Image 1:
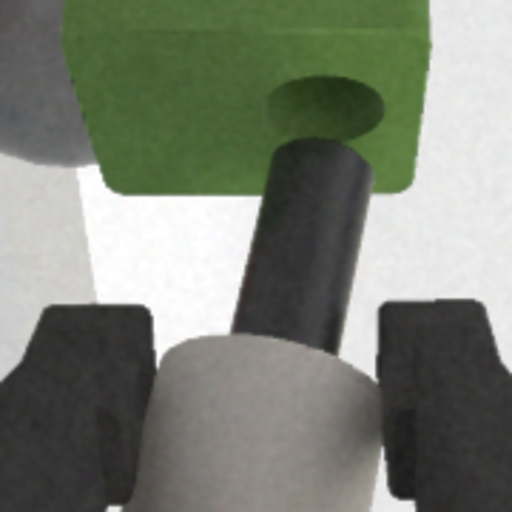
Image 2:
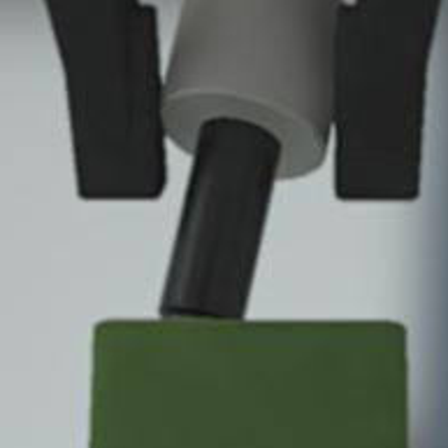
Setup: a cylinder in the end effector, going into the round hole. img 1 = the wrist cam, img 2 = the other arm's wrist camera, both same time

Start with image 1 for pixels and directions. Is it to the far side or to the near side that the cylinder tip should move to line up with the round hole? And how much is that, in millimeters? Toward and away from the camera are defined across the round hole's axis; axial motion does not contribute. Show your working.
Image 1: leading end at (324, 162), round hole at (323, 111)
Image 2: leading end at (198, 329), round hole at (195, 355)
Let g be the gap along the axis, d the offset away from image 1's camera, and s the offset to the right in image 1
s ≈ 0.0 mm
In image 1 it looks 5.5 mm out along the axis: 0.84 g + 0.54 d = 5.5
In image 2 it looks 3.4 mm out along the axis: 0.95 g - 0.3 d - 0.03 s = 3.4
Solving: g = 4.6 mm, d = 3.1 mm
Answer: Near side, 3.1 mm

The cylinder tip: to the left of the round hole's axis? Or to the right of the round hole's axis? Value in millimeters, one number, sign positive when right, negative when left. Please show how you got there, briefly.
Leading end at (324, 162), round hole at (323, 111)
Gap along the axis ≈ 4.5 mm
Pushed straight in, it lands at (323, 126)
Its miss has a component of 0.3 px left
Scale that way ≈ 9.24 px/mm
Offset = 0.3 / 9.24 = 0.0 mm
Answer: 0.0

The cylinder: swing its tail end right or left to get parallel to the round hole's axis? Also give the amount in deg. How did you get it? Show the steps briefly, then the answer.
Leading end at (324, 162)
30 mm back along its center line: (267, 418)
If it were straight, that would be at (329, 425)
The difference has a component of 60.8 px left
At about 10.15 px/mm, that's 60.8 / 10.15 = 6.0 mm
Its tail end leans asin(6.0 / 30) = 12° that way, so its leading end points right
Answer: Right, 12 deg
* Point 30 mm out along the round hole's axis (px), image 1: (328, 371)
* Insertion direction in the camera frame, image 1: [-0.03, -0.92, 0.39]
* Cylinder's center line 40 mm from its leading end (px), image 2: (262, 44)
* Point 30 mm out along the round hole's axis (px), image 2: (199, 132)
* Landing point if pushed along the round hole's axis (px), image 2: (197, 362)
